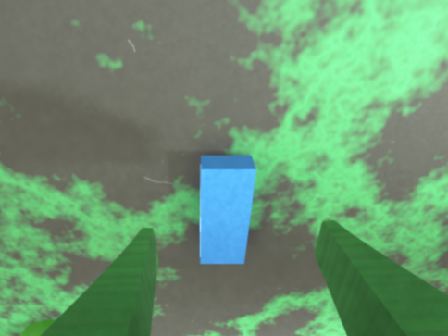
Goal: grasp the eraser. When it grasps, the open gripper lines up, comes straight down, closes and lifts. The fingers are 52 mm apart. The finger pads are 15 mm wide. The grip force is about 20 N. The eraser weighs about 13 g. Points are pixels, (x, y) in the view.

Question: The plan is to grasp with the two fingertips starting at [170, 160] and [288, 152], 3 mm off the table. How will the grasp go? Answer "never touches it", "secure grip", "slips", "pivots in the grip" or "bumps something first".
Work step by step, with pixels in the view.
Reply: Way in: clear.
The fingers overlap it by 10 mm from their tips.
Width at the pads: 22 mm
Once gripped, the pads press on it head-on.
Weight: about 13 g
Center of mass: [223, 213], 27 mm horizontally from the middle of where it's gripped
The pads can hold that.
Answer: secure grip
